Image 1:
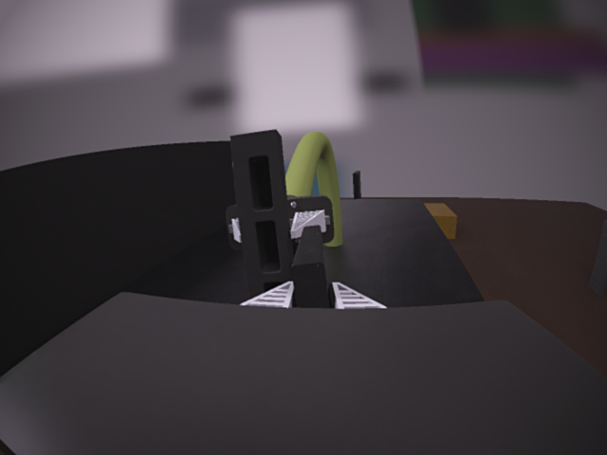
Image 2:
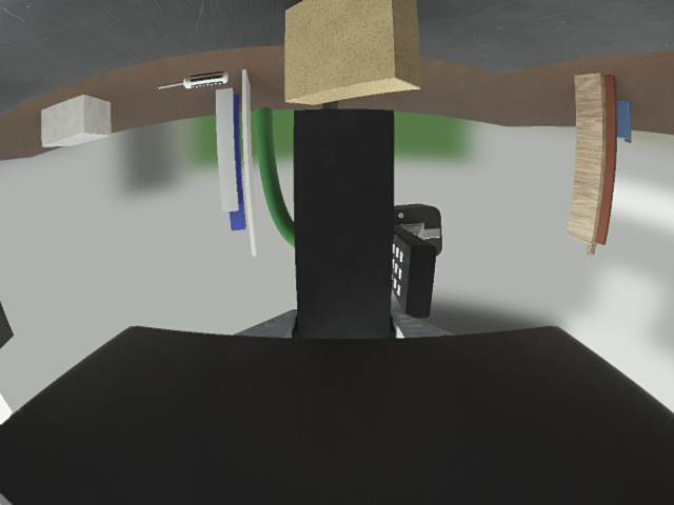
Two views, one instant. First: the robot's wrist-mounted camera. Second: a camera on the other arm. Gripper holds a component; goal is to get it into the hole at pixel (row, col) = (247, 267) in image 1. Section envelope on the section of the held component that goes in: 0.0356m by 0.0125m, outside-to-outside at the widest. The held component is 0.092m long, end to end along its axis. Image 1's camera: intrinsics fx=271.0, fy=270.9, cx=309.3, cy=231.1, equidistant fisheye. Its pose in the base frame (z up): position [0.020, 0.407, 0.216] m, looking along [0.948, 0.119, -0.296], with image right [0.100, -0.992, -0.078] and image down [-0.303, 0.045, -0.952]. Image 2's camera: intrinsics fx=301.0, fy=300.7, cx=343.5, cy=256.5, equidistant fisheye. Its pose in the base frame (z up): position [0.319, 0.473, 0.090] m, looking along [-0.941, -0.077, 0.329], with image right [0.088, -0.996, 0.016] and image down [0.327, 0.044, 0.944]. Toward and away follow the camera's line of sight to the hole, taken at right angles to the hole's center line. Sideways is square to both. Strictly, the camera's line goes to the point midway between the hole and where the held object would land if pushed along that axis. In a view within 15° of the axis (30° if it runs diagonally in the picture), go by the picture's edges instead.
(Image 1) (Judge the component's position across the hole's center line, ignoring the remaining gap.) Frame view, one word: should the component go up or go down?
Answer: up
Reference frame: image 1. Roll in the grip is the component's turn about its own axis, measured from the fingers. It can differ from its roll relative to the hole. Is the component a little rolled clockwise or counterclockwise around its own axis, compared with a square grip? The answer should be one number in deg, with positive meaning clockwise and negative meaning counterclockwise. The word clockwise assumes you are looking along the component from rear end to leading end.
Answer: -8
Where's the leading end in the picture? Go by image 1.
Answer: (314, 250)
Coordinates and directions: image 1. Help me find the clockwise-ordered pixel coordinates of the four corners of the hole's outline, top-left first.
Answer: (254, 222), (274, 220), (280, 271), (261, 272)
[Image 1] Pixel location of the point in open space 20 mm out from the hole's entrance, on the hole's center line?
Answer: (262, 254)
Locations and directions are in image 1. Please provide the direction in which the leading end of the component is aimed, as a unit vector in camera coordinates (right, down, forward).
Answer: [0.02, -0.17, 0.98]
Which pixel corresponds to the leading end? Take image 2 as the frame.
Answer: (420, 283)
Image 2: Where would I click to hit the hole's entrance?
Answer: (349, 293)
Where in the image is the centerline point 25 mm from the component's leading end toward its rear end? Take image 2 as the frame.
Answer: (409, 270)
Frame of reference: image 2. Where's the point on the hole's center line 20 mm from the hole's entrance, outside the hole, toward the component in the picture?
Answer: (348, 281)
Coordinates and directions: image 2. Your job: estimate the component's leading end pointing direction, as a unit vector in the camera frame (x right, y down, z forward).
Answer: [0.00, 0.20, -0.98]
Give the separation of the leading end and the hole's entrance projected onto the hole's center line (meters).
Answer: 0.0001 m
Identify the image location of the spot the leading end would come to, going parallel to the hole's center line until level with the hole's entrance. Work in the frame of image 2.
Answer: (420, 283)
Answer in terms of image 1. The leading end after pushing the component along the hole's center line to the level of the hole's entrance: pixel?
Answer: (314, 250)
